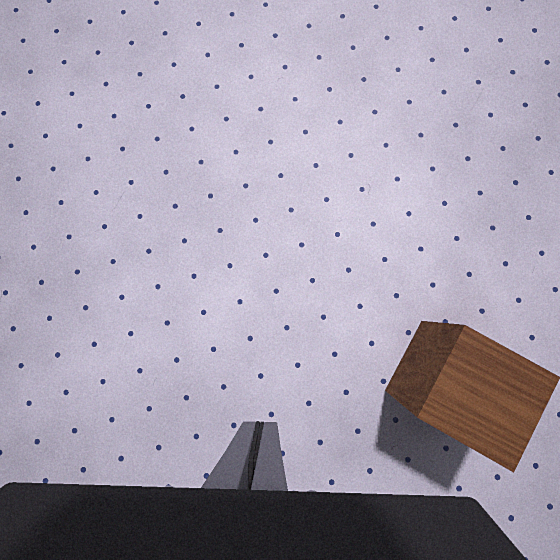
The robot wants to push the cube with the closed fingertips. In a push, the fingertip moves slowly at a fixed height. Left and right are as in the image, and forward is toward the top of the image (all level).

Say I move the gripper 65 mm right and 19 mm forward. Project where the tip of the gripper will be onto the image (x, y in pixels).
(411, 396)

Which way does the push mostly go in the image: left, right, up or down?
right

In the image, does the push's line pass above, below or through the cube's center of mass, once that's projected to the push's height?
Through it

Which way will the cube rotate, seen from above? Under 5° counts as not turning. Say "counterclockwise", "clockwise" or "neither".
neither

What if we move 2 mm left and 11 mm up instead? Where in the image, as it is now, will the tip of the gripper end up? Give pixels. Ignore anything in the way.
(251, 452)

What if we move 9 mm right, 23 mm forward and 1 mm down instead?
(281, 384)

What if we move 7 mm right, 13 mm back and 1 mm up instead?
(277, 475)

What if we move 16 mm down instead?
(262, 427)

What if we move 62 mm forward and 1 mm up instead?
(260, 295)

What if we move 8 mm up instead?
(258, 449)

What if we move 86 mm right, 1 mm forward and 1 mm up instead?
(463, 441)
